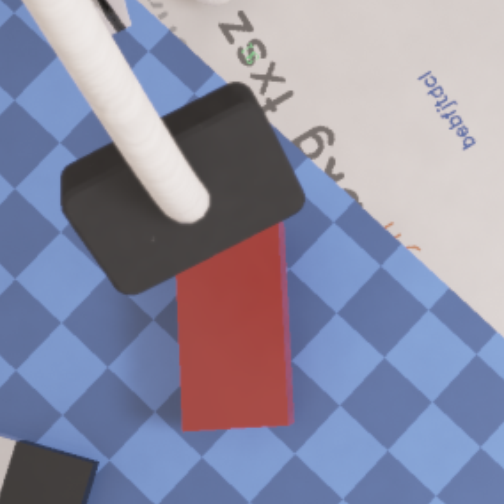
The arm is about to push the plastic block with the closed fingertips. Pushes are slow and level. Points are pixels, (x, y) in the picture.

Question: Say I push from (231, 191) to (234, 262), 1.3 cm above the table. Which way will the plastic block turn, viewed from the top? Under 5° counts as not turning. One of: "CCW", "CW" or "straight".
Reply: straight
